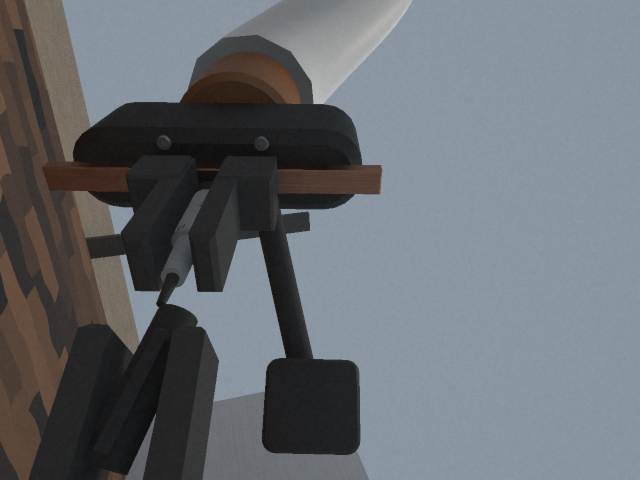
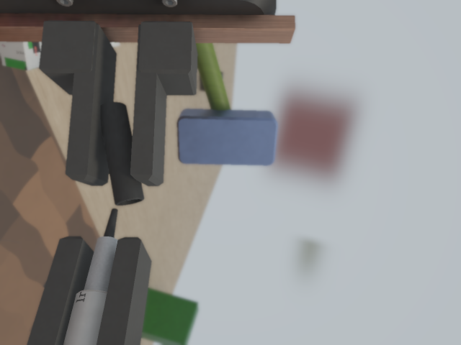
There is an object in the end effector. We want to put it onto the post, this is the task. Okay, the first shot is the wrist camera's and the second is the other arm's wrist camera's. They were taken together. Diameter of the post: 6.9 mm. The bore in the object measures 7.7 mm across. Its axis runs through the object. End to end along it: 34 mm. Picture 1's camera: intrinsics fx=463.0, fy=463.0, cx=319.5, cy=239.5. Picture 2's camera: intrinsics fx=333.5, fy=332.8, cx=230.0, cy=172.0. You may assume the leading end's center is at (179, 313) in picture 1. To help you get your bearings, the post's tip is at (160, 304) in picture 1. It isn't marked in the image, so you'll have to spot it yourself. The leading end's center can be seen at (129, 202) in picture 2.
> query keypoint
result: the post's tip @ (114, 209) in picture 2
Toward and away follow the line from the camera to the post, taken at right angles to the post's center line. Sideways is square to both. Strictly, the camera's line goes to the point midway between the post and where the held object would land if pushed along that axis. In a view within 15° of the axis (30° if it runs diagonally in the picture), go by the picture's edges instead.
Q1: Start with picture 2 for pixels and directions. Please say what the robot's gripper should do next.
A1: Tilt the object's tail end 21° right and 17° to the far side, pivoting on its leading end. Shift the object 4 mm left and 3 mm to the far side. Then slide it straight on.
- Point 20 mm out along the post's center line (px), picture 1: (130, 368)
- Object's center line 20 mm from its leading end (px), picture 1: (137, 397)
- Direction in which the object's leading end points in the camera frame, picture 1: [0.25, -0.78, 0.58]
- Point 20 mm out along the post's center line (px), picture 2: (125, 160)
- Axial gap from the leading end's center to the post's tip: 2 mm
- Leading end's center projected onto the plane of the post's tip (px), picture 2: (128, 208)
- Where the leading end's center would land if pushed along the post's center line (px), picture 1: (181, 308)
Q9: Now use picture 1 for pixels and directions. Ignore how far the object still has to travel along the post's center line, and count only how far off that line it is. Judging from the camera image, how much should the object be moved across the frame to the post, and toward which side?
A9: 5 mm toward the left
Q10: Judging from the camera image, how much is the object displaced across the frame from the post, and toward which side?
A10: 5 mm toward the right
